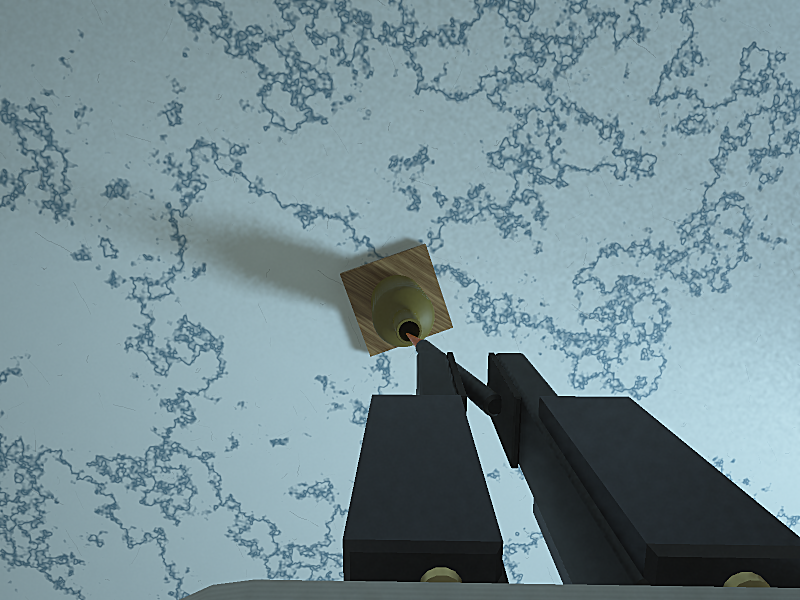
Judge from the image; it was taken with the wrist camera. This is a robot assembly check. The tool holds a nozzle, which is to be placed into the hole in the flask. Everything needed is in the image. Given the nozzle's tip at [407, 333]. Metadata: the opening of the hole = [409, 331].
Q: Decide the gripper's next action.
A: Tilt the nozzle's tail end 11° left, pivoting on its tip. Then guide it straight in.
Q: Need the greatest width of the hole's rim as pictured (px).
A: 21 px
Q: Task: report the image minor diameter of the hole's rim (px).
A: 20 px
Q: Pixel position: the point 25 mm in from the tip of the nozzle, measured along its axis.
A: [424, 348]
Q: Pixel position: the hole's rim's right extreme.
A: [419, 331]
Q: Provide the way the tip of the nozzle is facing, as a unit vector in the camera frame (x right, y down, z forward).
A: [-0.27, -0.16, 0.95]
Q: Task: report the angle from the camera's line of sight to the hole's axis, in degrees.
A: 15°
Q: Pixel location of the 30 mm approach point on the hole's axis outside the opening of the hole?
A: [415, 348]
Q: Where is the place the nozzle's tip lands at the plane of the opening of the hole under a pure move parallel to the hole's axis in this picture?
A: [405, 330]
